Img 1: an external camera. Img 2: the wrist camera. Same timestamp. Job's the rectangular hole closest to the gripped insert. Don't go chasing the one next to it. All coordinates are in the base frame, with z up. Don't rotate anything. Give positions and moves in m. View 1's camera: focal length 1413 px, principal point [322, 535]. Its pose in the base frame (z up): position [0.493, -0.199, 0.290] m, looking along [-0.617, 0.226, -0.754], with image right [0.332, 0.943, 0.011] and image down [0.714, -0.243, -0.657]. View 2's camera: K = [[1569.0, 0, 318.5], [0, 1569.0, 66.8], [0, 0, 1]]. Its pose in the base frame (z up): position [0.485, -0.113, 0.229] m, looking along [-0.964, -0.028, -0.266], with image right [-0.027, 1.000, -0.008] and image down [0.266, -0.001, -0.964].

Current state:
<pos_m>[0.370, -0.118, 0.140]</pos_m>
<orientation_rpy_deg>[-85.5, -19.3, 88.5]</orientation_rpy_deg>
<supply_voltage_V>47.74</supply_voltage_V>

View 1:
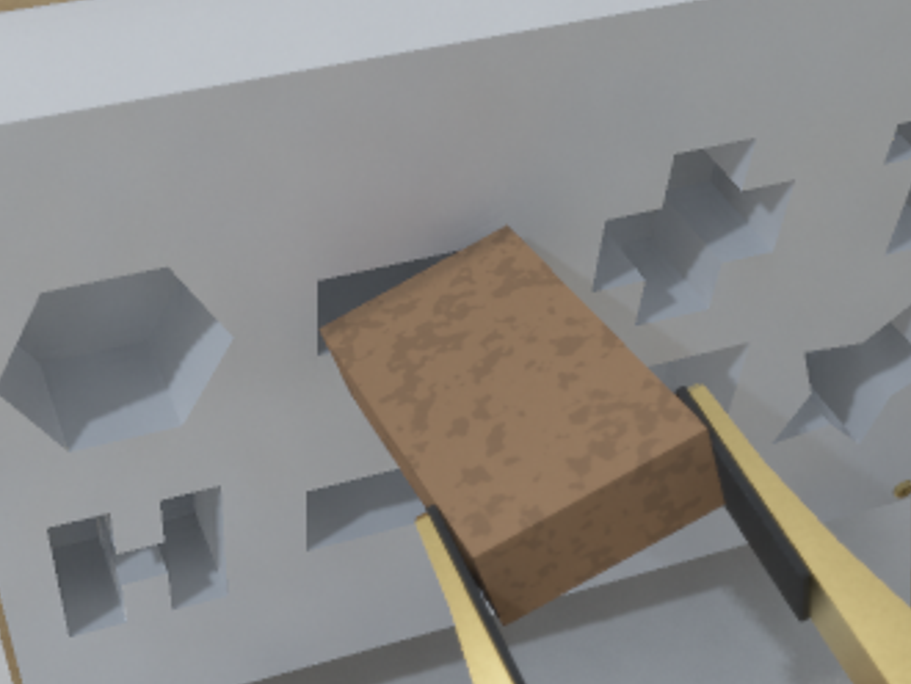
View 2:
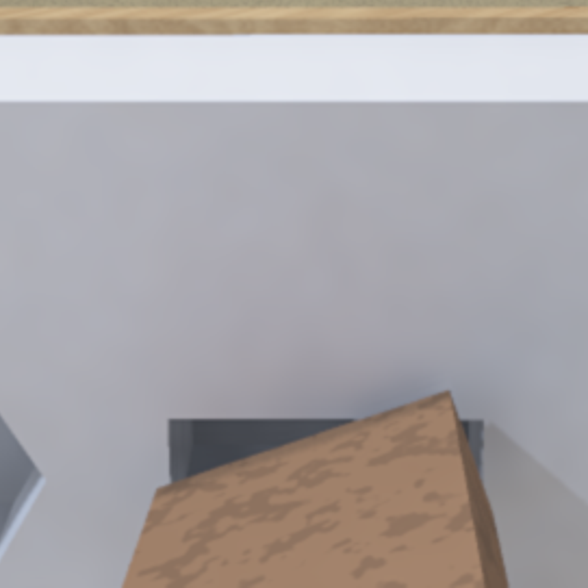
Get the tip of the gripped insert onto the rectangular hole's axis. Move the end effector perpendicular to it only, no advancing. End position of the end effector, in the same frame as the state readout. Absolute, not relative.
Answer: [0.370, -0.118, 0.140]
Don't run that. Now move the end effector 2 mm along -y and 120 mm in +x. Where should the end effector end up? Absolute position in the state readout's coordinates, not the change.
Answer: [0.490, -0.120, 0.140]
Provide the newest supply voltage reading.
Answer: 47.74 V
